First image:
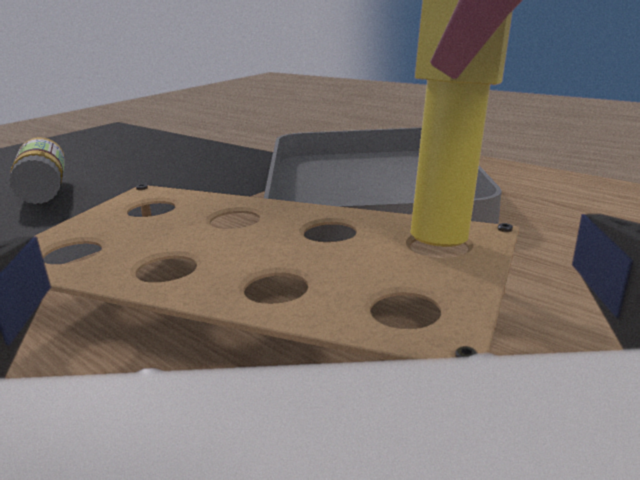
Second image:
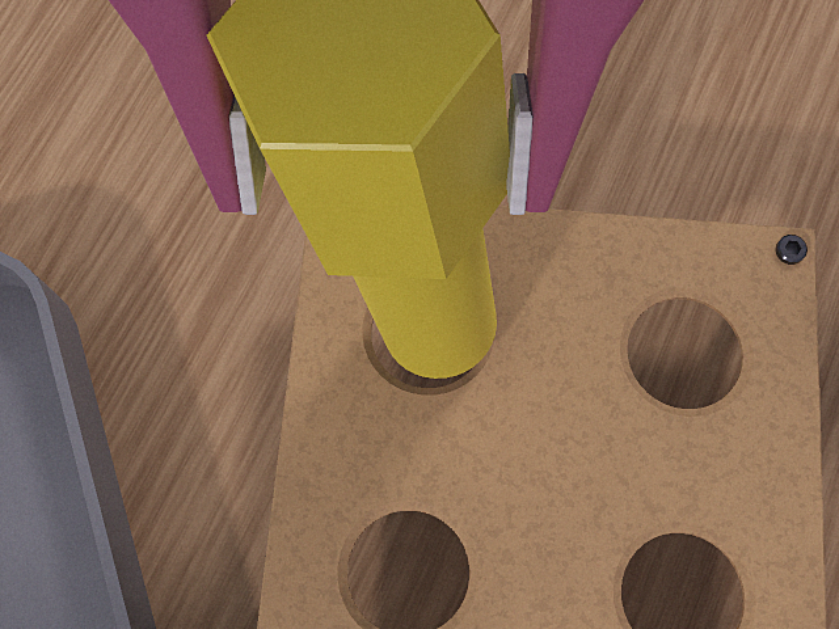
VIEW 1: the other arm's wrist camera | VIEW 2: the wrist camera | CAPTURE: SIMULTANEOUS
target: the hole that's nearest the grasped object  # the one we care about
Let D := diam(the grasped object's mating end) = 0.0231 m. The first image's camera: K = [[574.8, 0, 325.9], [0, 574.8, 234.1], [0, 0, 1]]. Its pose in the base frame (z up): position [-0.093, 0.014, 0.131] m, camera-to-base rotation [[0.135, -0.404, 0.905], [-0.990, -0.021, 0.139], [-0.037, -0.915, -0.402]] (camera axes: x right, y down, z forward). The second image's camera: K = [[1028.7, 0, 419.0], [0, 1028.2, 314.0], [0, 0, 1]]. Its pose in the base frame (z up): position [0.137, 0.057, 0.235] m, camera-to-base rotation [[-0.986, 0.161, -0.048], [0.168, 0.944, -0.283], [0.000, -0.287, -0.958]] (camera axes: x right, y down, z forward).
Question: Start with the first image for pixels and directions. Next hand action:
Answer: Swing the grasped object's top 4.3° to the left and 6.6° toward the viewer, pivoting on its leading end. Shift the grasped object 2.3 mm away from the viewer. Then push it straight in.
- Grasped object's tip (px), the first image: (438, 238)
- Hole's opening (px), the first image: (439, 243)
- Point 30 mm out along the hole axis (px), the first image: (442, 173)
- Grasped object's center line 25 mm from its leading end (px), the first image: (446, 178)
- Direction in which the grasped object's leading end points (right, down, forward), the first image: [-0.06, 0.95, 0.31]
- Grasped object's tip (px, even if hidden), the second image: (440, 326)
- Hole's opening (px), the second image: (428, 330)
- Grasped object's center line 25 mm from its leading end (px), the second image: (425, 280)
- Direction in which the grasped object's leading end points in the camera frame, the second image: [0.12, 0.34, 0.93]
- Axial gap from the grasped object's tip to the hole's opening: 3.0 mm
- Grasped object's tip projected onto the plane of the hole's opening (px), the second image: (439, 330)
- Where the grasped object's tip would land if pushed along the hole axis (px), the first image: (438, 245)
